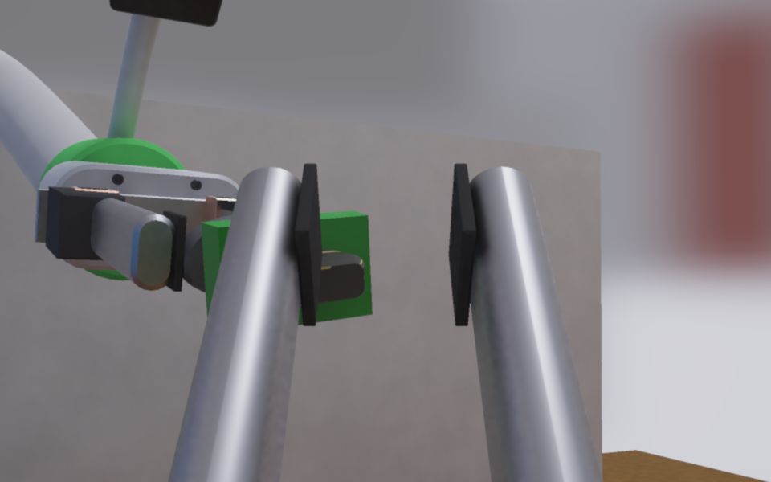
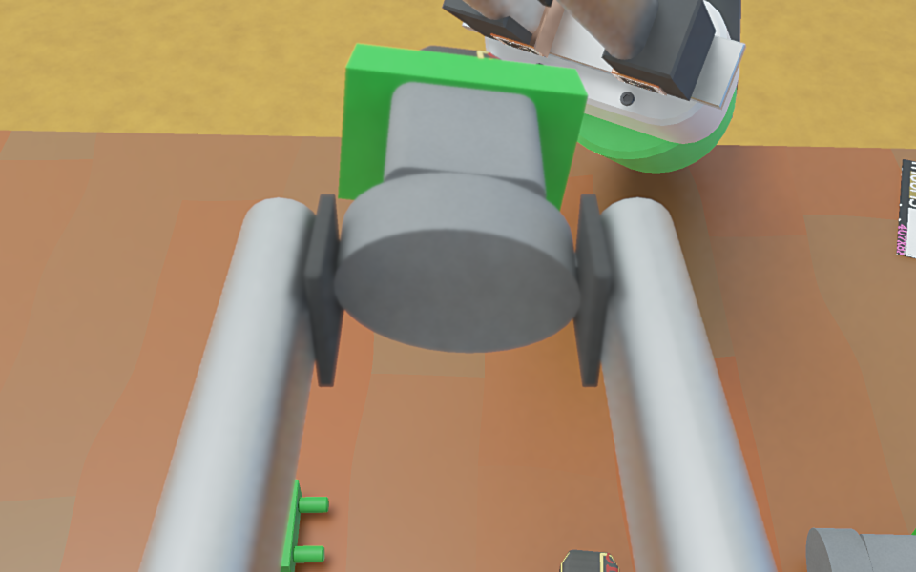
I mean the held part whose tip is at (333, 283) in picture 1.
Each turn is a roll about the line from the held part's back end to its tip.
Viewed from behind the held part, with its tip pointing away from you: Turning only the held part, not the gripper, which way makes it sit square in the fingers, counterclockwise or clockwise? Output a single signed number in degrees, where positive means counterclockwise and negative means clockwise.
7
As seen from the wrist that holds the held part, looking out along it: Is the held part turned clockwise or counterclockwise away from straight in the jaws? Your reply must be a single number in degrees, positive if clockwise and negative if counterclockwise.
7
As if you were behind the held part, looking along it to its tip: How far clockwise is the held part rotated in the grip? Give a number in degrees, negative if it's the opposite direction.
7
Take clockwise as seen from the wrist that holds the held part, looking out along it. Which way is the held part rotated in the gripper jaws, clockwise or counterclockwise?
clockwise
